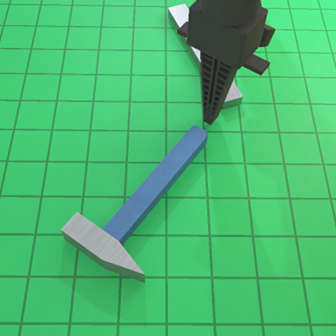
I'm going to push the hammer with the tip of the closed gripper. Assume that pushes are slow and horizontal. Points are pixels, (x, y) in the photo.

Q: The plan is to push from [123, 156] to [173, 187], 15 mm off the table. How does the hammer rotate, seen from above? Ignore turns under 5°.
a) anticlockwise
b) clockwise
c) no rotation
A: b
